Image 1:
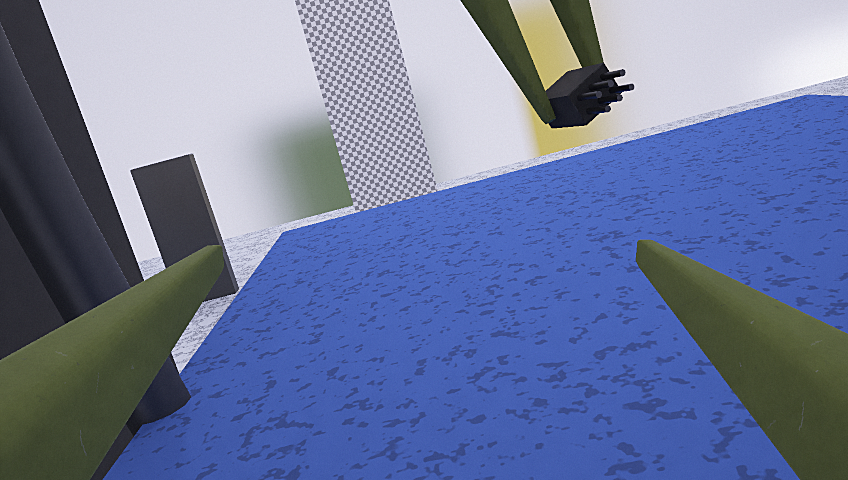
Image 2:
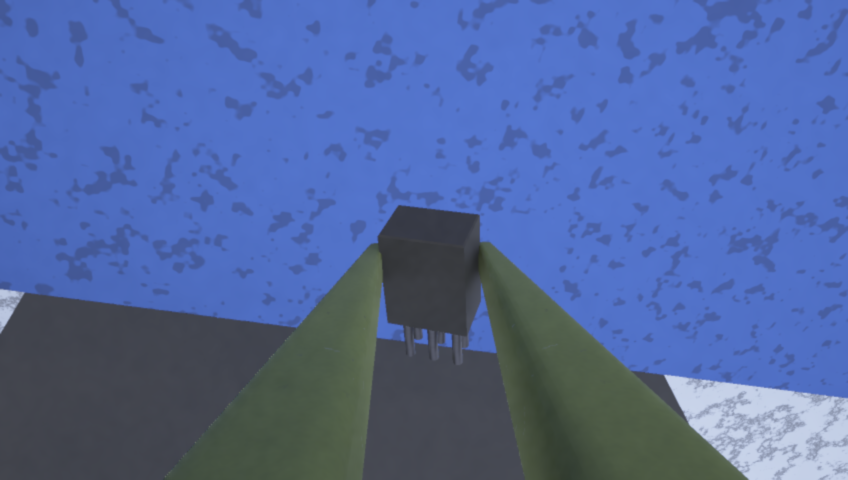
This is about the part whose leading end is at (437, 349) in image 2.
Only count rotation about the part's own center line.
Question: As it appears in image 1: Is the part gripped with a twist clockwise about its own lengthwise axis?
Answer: no

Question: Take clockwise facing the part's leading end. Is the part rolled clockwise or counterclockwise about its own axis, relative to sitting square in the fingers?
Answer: counterclockwise

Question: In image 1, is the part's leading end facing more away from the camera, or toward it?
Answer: toward

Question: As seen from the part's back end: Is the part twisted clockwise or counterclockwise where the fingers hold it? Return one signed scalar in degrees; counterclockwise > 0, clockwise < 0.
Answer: -19

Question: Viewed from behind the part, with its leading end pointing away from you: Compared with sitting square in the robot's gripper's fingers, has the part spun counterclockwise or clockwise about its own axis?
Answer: clockwise
